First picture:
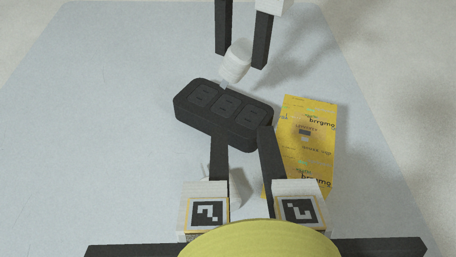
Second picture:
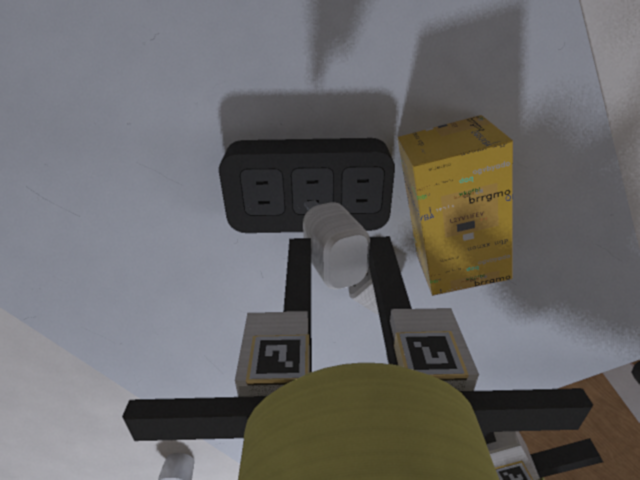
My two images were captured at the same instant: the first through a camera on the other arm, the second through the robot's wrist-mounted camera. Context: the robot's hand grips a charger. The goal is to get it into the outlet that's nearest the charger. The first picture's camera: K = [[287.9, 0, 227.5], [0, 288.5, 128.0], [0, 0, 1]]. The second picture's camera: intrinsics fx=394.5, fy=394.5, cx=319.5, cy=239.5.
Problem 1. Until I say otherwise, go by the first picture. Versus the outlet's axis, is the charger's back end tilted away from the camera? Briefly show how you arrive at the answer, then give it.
Tip at (225, 83)
30 mm back along its center line: (236, 63)
If it were straight, that would be at (226, 57)
The difference has a component of 3.5 px toward the camera
At about 0.69 px/mm, that's 3.5 / 0.69 = 5.1 mm
Its back end leans asin(5.1 / 30) = 10° that way, so its tip points away from the camera
=> no
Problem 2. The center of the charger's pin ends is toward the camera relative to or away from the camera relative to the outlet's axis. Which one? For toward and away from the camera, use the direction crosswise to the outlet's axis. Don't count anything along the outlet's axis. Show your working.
The first picture: tip at (225, 83), outlet at (226, 105)
The second picture: tip at (309, 212), outlet at (312, 191)
Let g be the gap along the axis, d the offset away from the first picture's camera, and s the offset to the right in the first picture
s ≈ -0.9 mm
In the first picture it looks 20.3 mm out along the axis: 0.71 g + 0.7 d = 20.3
In the second picture it looks 10.9 mm out along the axis: 0.45 g - 0.76 d - 0.46 s = 10.9
Solving: g = 26.6 mm, d = 2.0 mm
=> away
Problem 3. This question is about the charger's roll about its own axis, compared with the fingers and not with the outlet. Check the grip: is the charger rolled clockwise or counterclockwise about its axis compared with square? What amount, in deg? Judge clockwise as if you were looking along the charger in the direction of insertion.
0 degrees
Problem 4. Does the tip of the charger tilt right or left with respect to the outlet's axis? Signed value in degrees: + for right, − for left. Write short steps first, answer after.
Tip at (225, 83)
30 mm back along its center line: (236, 63)
If it were straight, that would be at (226, 57)
The difference has a component of 10.7 px right
At about 1.14 px/mm, that's 10.7 / 1.14 = 9.4 mm
Its back end leans asin(9.4 / 30) = 18° that way, so its tip points left
=> -18
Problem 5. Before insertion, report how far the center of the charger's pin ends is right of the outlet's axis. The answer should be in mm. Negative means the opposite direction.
-0.9
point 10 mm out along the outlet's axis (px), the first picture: (226, 97)
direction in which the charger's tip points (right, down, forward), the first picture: [-0.33, 0.48, 0.81]
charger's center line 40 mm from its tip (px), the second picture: (341, 253)
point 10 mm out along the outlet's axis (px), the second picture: (312, 200)
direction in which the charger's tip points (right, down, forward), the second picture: [-0.38, -0.50, 0.78]
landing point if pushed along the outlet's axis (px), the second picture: (309, 190)
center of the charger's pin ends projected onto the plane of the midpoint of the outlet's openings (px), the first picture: (225, 103)
